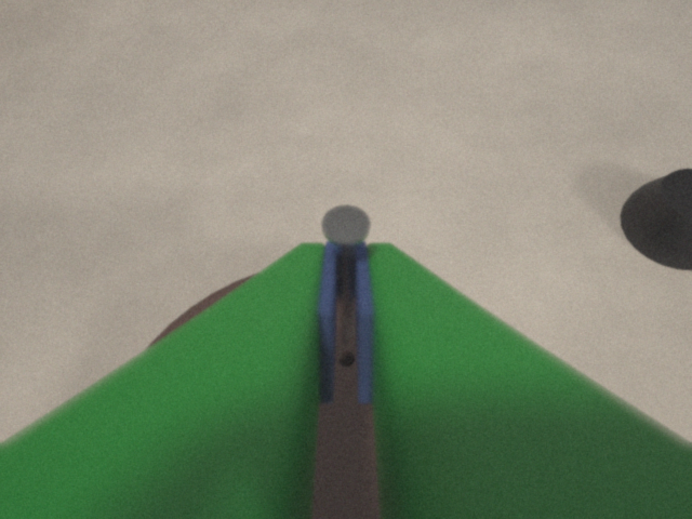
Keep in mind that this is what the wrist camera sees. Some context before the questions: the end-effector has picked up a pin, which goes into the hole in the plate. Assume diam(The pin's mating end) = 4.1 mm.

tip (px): [346, 344]
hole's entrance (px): [346, 359]
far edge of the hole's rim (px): [345, 351]
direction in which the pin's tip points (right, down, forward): [0.00, 0.56, 0.83]
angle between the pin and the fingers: 53°
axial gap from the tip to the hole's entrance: 9.1 mm
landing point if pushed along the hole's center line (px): [349, 358]
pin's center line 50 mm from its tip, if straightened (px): [316, 226]
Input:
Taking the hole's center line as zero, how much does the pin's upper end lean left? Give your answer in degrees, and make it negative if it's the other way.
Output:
-6
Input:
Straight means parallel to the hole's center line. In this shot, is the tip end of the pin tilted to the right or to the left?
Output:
It's tilted to the left.
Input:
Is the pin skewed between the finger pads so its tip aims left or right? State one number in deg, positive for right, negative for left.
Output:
0
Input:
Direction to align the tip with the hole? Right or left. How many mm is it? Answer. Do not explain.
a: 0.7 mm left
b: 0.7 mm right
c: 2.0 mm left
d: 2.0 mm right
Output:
a
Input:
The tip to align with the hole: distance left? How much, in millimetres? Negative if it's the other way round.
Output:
0.7
